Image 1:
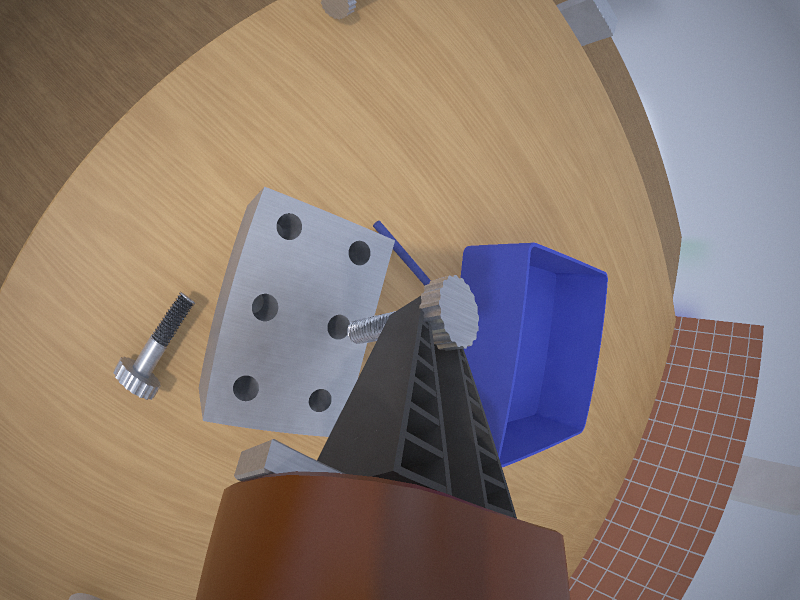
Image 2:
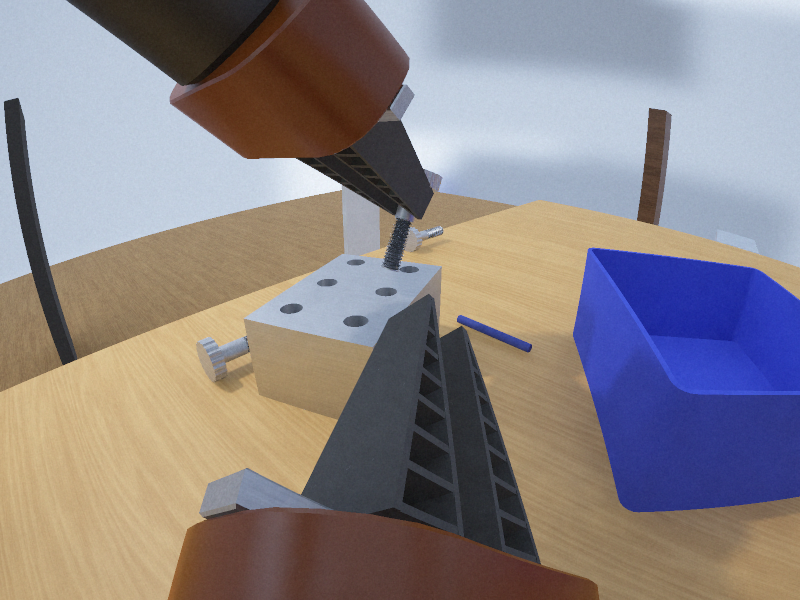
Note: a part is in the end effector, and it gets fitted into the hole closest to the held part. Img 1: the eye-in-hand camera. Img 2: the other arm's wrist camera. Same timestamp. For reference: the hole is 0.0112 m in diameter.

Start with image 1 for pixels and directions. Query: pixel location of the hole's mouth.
(339, 327)
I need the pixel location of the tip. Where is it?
(355, 332)
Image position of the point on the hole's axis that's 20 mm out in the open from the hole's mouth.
(359, 334)
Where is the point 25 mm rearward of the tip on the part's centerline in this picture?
(401, 323)
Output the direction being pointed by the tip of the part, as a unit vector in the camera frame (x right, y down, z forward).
[-0.74, 0.19, 0.64]
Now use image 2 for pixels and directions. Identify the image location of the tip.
(389, 269)
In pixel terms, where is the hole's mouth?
(386, 291)
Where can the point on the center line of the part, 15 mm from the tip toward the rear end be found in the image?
(398, 240)
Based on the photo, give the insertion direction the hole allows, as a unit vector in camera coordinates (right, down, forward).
[0.00, 0.91, 0.42]
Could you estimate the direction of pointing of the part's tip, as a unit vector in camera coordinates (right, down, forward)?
[-0.28, 0.94, 0.18]
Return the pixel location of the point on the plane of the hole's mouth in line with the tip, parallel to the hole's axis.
(390, 292)
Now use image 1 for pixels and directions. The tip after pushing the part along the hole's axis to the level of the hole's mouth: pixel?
(343, 328)
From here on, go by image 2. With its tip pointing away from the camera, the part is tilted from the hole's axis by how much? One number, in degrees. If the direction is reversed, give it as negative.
-14
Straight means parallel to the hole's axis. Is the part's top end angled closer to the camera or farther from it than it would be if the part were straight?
It's angled farther from the camera.
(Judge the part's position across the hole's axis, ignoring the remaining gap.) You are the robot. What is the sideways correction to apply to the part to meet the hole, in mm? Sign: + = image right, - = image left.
-2.0 mm
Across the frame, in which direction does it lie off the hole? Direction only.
right
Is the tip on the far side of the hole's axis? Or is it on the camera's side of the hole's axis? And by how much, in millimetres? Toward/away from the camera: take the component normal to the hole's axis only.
0.8 mm to the camera's side
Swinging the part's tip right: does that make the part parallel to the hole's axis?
Yes
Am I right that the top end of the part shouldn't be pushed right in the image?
Yes
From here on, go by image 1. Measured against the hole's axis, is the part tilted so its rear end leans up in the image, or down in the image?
Up
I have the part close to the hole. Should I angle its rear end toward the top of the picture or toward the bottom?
Bottom
